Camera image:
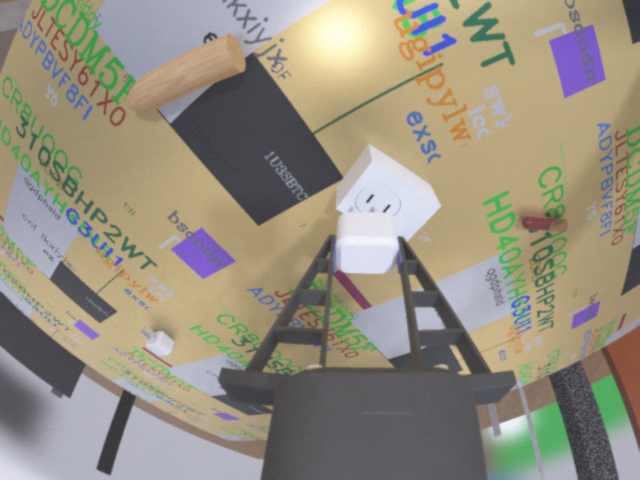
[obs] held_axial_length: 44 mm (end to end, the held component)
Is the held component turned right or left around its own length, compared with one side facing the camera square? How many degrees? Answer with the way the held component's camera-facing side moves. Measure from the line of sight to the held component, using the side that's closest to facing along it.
6° right

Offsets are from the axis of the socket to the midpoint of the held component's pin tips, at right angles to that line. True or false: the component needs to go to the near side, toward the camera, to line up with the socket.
True

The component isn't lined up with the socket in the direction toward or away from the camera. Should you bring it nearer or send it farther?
Nearer

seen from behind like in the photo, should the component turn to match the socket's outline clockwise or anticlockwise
clockwise

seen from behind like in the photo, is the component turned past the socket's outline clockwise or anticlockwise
anticlockwise

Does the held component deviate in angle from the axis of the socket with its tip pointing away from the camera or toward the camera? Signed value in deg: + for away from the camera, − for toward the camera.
+1
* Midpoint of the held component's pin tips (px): [364, 210]
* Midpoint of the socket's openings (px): [378, 203]
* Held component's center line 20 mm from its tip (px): [365, 229]
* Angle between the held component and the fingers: 0°
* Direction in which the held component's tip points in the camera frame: [0.08, -0.61, 0.79]
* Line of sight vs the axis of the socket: 32°
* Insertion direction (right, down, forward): [0.05, -0.62, 0.78]
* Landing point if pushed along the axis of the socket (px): [363, 208]
